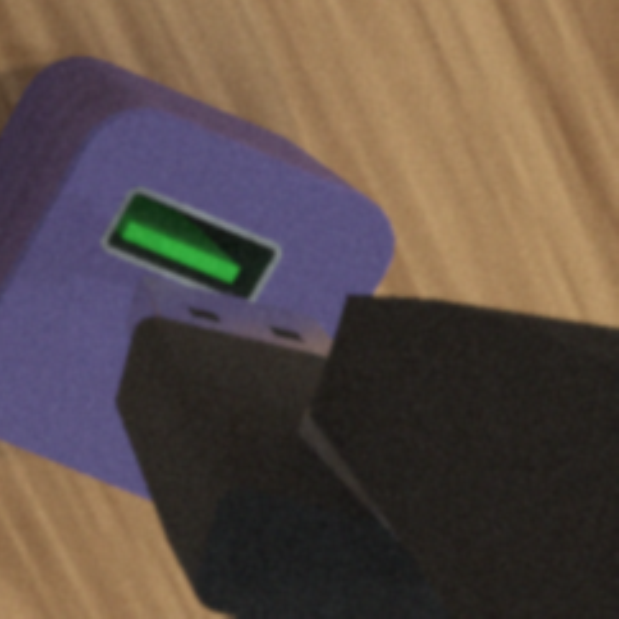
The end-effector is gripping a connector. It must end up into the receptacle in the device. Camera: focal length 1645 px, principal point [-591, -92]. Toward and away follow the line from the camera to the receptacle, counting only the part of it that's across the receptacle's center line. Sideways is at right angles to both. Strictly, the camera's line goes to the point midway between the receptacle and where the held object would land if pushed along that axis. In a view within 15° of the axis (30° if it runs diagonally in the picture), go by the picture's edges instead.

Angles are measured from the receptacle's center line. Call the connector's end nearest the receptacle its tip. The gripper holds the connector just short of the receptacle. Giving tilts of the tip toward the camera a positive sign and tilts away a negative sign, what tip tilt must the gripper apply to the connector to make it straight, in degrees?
+12°
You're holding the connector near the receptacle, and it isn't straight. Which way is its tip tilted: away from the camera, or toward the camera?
away
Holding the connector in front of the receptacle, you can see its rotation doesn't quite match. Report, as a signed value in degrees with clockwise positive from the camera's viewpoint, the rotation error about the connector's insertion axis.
-14 degrees
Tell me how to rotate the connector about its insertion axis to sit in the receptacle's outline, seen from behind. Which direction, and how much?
Clockwise, 14 degrees
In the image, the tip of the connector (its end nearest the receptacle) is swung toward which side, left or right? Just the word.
right
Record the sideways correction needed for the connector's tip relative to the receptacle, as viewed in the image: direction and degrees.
Left, 6°
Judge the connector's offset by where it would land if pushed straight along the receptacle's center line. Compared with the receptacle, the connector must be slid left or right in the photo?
Right
